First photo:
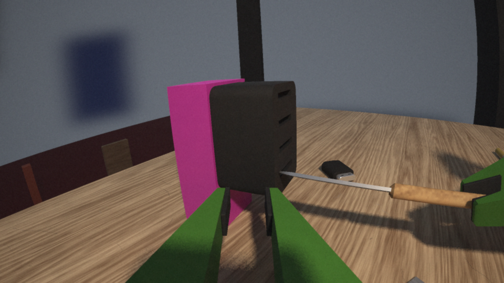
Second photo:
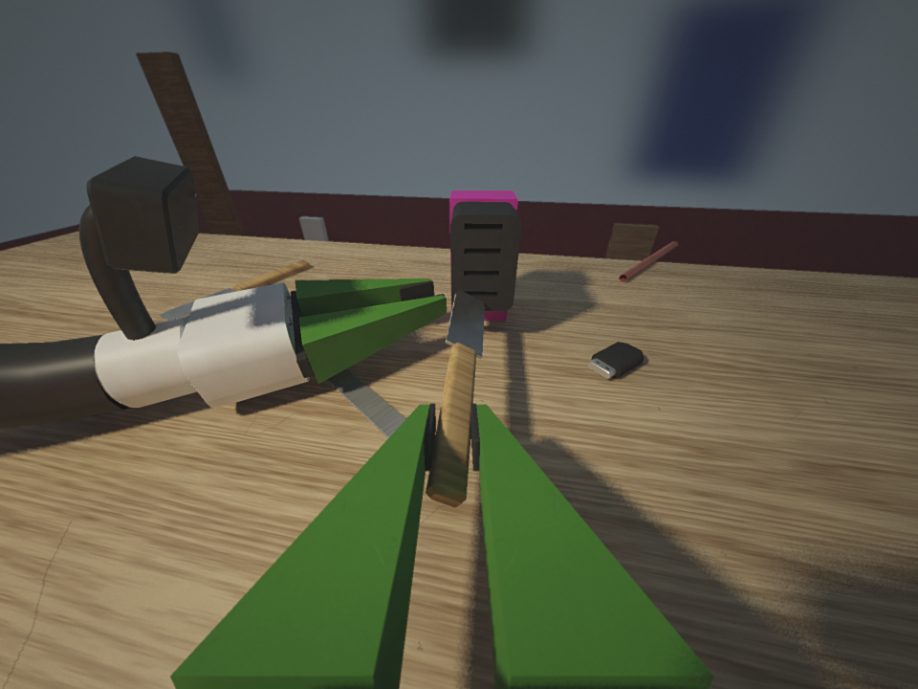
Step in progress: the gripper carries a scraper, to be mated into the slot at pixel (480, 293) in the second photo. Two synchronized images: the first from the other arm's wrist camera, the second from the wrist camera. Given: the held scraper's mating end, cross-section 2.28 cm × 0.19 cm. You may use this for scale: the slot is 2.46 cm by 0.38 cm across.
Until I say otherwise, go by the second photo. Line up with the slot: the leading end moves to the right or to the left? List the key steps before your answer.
Leading end at (470, 295), slot at (480, 293)
Gap along the axis ≈ 1.4 mm
Pushed straight in, it lands at (470, 295)
Its miss has a component of 10.1 px to the left
Scale that way ≈ 1.39 px/mm
Offset = 10.1 / 1.39 = 7.3 mm
So: right

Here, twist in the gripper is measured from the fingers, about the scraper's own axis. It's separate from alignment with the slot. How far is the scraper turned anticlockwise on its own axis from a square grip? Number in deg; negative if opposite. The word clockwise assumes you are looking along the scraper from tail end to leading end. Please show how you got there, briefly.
Across its leading end, its midline runs from (458, 289) to (482, 302)
Square in the fingers, that would run from (457, 295) to (484, 296)
So it's rolled about 28° clockwise
So: -28

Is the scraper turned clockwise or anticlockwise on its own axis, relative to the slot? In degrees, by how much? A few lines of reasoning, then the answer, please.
Across its leading end, its midline runs from (458, 289) to (482, 302)
Matched to the slot, that would run from (457, 295) to (484, 296)
So it's rolled about 28° clockwise
So: clockwise, 28 degrees

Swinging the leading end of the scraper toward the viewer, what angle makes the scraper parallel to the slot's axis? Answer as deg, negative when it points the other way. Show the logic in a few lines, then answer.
If it were straight, the scraper would be seen about 26° from end-on
It's seen about 28° from end-on
Its tail end leans 28 - 26 = 2° away from the viewer, so its leading end points toward the viewer
So: -2

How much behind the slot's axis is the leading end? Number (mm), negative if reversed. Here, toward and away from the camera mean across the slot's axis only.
0.4

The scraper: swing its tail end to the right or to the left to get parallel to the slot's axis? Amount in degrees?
right, 4 degrees
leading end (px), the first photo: (285, 173)
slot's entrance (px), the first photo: (286, 167)
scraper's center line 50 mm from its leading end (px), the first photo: (365, 186)
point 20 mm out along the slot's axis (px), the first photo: (316, 170)
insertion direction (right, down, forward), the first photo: [-0.90, -0.07, 0.42]
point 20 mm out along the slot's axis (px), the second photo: (481, 307)
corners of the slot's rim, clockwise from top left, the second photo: (463, 291), (497, 291), (497, 296), (463, 296)
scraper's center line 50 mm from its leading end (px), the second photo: (465, 335)
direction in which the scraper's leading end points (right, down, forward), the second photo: [0.09, -0.59, 0.80]
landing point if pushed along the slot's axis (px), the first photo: (282, 173)

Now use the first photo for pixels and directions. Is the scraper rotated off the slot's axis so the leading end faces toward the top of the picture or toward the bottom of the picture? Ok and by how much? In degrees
up, 3 degrees

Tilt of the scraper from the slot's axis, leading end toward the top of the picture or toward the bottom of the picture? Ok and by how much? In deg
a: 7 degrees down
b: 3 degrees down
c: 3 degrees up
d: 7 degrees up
c
